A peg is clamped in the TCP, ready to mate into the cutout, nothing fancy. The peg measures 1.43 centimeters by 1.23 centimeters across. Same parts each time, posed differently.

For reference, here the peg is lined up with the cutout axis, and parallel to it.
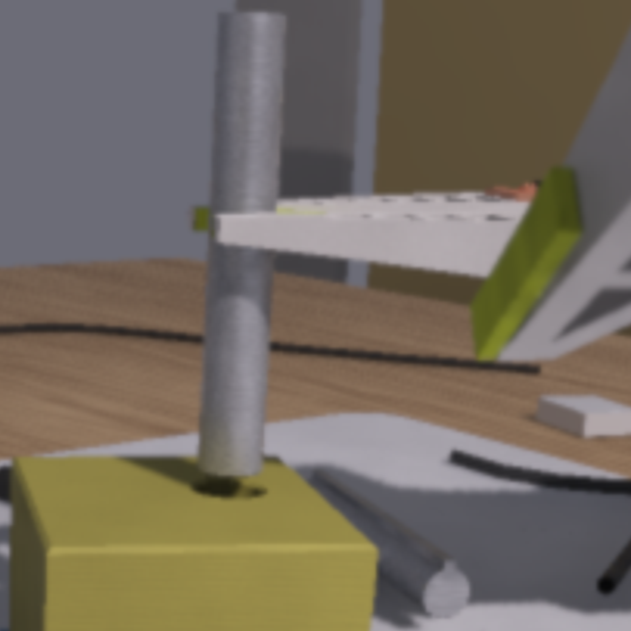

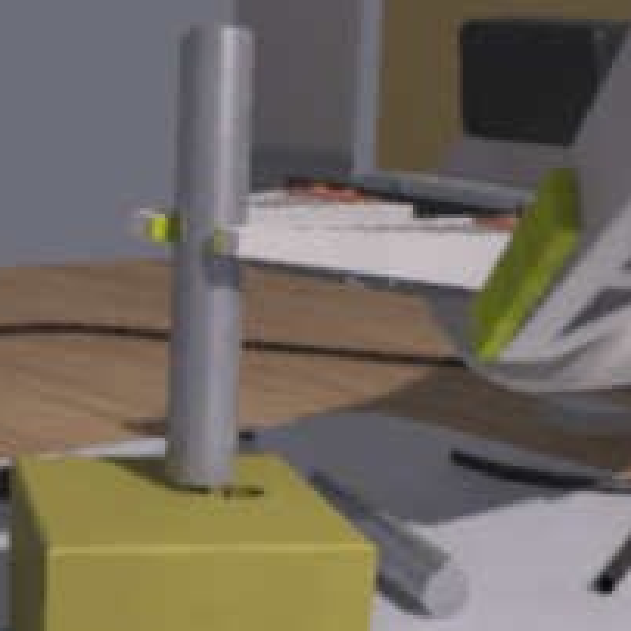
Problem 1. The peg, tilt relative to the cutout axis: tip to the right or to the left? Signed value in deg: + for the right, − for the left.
0.4
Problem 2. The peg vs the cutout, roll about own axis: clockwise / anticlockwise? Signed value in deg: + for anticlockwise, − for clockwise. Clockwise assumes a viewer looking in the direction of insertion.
38.5
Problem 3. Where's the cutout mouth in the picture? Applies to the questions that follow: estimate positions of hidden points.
[228, 488]

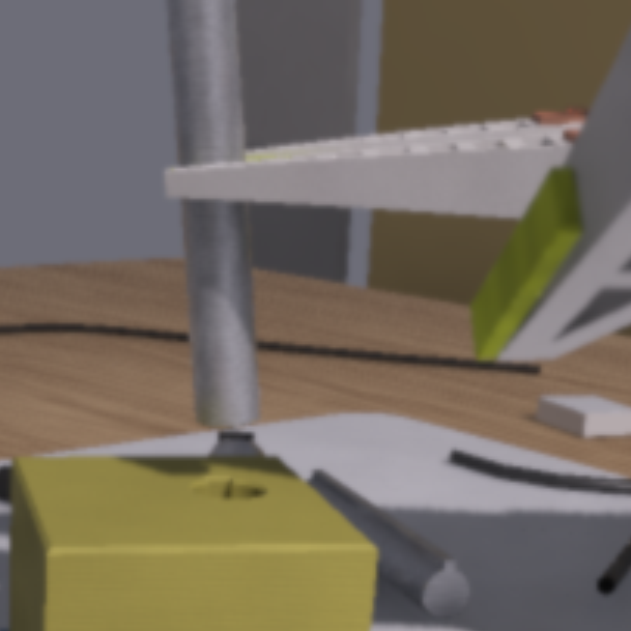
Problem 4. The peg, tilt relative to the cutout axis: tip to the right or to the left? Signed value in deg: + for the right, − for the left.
6.2
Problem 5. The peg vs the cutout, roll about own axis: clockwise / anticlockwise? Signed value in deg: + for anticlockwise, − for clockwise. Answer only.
-18.5
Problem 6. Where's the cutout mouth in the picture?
[228, 488]

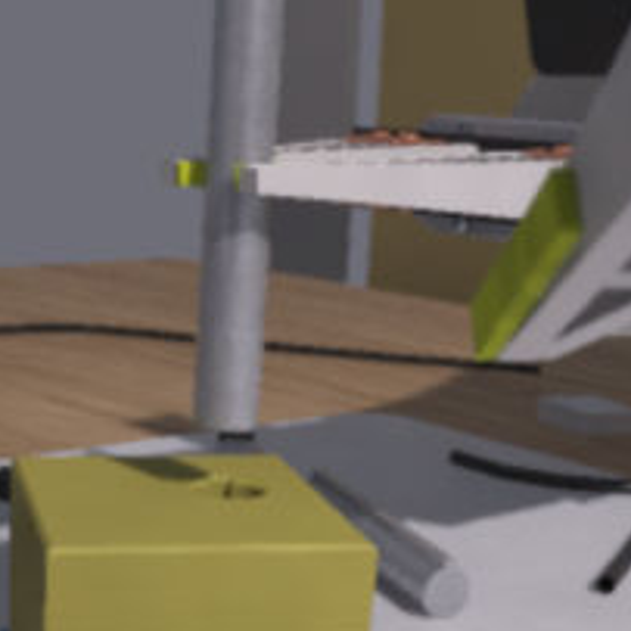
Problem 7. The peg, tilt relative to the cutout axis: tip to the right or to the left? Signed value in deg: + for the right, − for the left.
-0.6
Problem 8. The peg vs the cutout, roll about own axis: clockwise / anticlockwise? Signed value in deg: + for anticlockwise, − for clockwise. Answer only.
9.0
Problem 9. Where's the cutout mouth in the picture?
[228, 488]

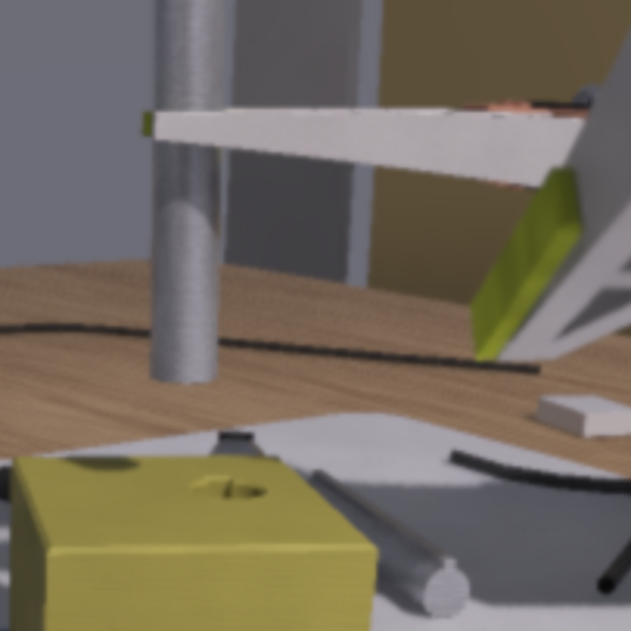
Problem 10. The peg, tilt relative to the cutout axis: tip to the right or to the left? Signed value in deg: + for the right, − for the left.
1.4
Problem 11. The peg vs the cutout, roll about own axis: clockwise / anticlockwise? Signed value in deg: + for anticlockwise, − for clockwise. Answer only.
-5.1
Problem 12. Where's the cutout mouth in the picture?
[228, 488]
